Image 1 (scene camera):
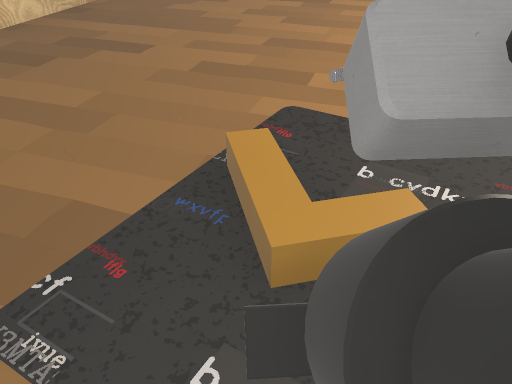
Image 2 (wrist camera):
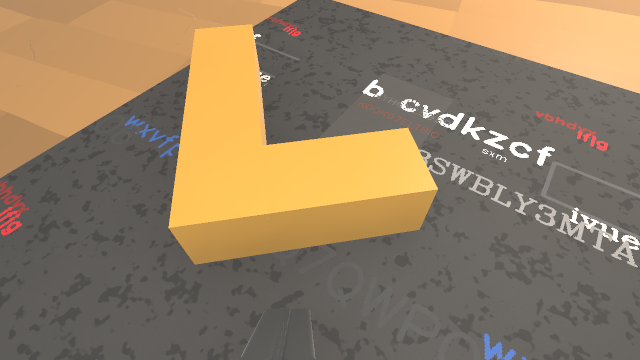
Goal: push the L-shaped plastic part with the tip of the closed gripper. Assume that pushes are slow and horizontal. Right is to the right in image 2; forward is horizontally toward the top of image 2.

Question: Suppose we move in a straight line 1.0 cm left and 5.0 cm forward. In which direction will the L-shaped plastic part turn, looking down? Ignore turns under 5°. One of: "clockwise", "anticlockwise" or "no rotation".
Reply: no rotation

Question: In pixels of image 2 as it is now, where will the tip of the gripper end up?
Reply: (269, 193)

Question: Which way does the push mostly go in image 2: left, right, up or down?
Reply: up
